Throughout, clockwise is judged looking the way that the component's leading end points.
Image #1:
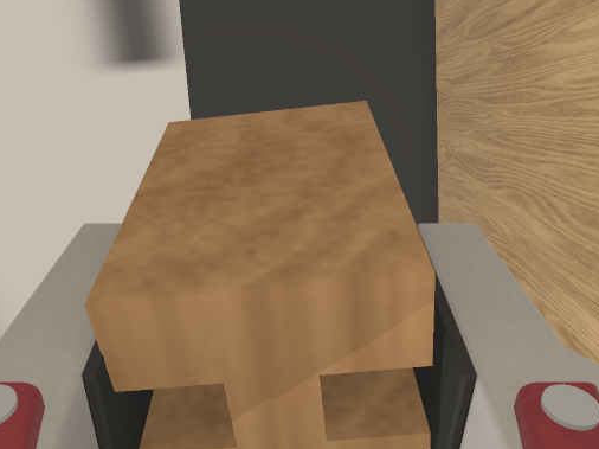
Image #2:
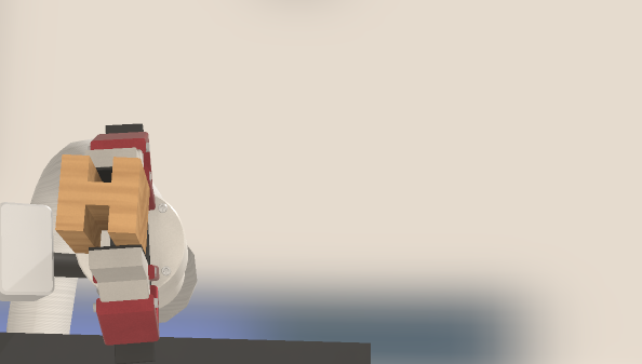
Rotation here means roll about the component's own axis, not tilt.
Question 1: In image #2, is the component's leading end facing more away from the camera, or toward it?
toward
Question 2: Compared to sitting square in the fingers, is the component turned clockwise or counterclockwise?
counterclockwise
